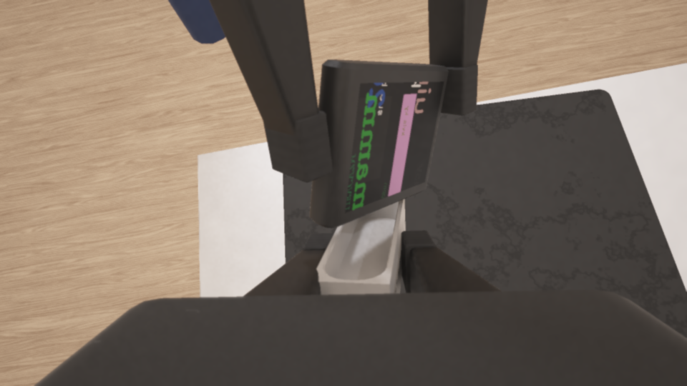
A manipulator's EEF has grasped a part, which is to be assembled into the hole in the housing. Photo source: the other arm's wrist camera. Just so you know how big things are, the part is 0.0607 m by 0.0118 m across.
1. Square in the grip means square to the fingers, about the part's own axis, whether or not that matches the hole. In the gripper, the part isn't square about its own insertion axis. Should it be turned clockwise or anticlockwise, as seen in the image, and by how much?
clockwise, 7°
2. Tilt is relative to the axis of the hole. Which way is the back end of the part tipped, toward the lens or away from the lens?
Toward the lens
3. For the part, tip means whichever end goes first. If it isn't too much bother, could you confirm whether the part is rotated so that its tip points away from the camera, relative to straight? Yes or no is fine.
Yes
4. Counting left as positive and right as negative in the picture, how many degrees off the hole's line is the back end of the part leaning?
-10°
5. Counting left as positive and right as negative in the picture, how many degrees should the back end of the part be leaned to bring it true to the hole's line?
10°
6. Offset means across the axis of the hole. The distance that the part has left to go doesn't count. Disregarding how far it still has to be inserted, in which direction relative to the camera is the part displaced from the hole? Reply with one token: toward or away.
away
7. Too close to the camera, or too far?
Too far.
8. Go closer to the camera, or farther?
Closer.
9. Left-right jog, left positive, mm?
3 mm
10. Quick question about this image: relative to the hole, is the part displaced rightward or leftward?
It's displaced rightward.
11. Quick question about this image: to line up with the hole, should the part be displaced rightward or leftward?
It should be displaced leftward.
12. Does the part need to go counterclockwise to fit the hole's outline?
Yes
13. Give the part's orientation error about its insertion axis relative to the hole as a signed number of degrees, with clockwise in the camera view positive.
29°
